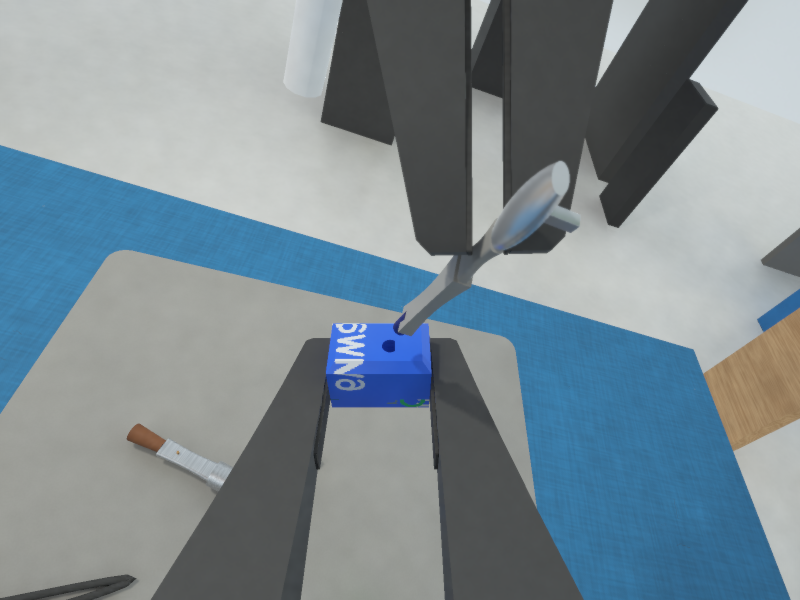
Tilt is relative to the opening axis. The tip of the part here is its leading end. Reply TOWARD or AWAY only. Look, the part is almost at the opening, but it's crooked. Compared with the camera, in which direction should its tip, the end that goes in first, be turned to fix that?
TOWARD
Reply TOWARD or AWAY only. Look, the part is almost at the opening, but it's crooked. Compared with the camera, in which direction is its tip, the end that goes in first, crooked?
AWAY
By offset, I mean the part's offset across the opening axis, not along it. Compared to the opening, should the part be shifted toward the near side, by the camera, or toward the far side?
Toward the far side, 2.0 mm.
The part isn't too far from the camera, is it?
No, it isn't.
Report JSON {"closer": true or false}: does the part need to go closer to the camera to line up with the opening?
{"closer": false}
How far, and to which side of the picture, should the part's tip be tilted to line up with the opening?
17° to the right
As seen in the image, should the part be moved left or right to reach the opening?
Left
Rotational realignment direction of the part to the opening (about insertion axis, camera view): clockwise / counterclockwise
counterclockwise
